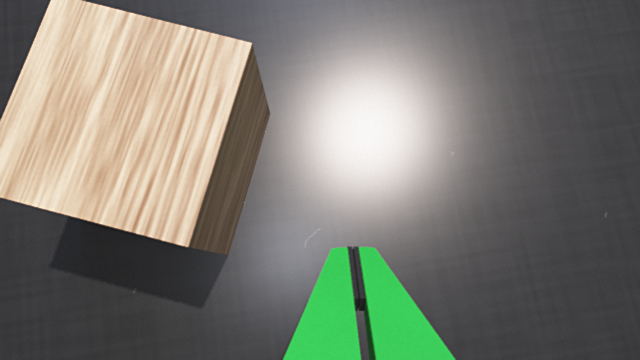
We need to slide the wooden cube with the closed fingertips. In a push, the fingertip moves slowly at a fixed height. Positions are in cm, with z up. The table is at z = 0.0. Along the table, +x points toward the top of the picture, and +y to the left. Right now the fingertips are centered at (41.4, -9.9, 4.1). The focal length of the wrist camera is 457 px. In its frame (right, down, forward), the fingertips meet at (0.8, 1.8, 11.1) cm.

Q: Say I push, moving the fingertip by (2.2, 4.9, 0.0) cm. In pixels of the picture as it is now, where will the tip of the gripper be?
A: (154, 162)

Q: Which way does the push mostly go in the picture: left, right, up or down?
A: left

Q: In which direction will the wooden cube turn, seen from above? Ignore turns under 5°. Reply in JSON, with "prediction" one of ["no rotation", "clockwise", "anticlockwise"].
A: {"prediction": "clockwise"}

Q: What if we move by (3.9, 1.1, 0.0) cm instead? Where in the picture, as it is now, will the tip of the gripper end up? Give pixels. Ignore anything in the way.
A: (306, 99)
